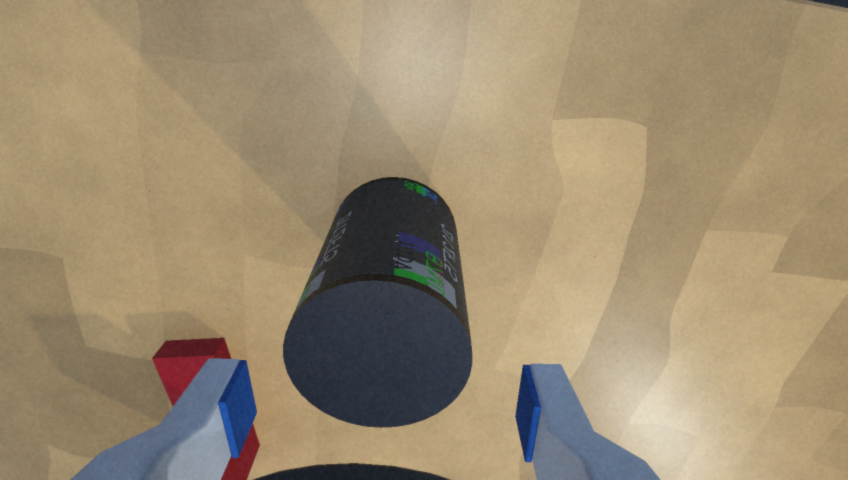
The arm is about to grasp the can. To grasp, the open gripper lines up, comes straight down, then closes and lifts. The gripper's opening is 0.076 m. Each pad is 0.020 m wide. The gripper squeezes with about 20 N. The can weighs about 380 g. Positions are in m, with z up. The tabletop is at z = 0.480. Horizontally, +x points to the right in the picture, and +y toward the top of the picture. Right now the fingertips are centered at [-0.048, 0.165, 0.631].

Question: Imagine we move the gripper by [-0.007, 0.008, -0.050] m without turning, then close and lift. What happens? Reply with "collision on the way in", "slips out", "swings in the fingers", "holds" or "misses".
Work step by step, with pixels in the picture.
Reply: Open fingertips: [274, 270] and [478, 273]
Their height above the table: 0.101 m
Way in: clear.
The fingers overlap it by 0.009 m from their tips.
They meet a corner or a slope.
That's too steep for friction to hold.
Answer: slips out
